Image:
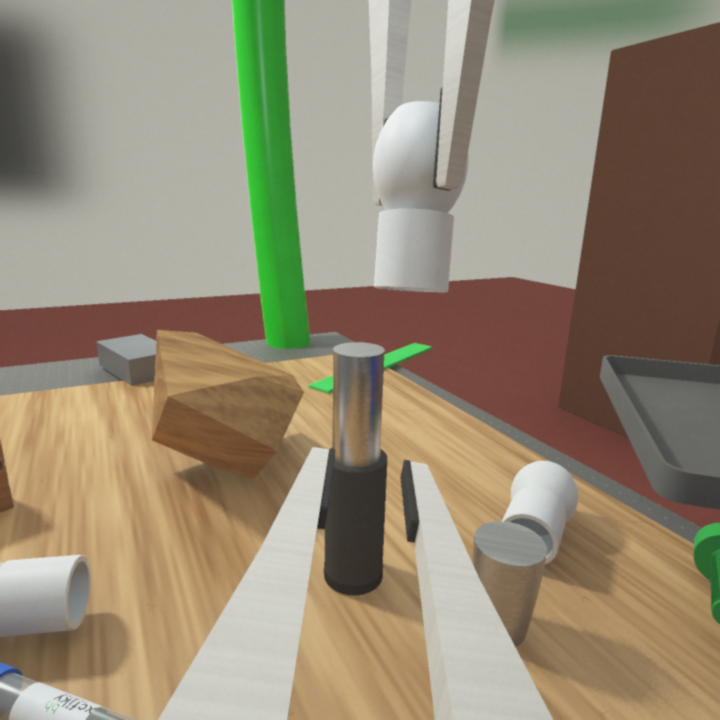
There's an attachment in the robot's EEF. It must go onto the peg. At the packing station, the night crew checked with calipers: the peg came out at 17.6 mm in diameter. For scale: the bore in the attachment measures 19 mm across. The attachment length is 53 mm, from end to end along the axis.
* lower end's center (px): (410, 289)
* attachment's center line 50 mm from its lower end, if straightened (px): (420, 114)
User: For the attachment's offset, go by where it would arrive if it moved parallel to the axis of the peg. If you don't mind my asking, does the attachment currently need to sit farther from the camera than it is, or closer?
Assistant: farther
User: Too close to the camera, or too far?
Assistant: Too close.
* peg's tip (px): (358, 349)
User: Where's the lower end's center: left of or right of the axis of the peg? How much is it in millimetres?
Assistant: right, 16 mm
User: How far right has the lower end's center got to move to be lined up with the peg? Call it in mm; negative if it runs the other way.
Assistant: -16
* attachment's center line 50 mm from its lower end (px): (423, 123)
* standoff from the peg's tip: 22 mm
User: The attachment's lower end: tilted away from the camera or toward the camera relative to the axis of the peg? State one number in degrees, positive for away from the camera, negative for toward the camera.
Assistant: -12
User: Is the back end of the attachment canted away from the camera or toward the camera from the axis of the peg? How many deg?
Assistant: away, 12°
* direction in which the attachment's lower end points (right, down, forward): [-0.07, 0.99, 0.10]
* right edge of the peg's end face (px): (384, 350)
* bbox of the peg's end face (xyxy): [333, 342, 384, 356]
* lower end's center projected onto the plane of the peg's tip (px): (406, 358)
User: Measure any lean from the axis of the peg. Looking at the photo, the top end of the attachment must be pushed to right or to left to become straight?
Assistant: left
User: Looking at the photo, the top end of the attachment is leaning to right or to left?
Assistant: right
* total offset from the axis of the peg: 18 mm
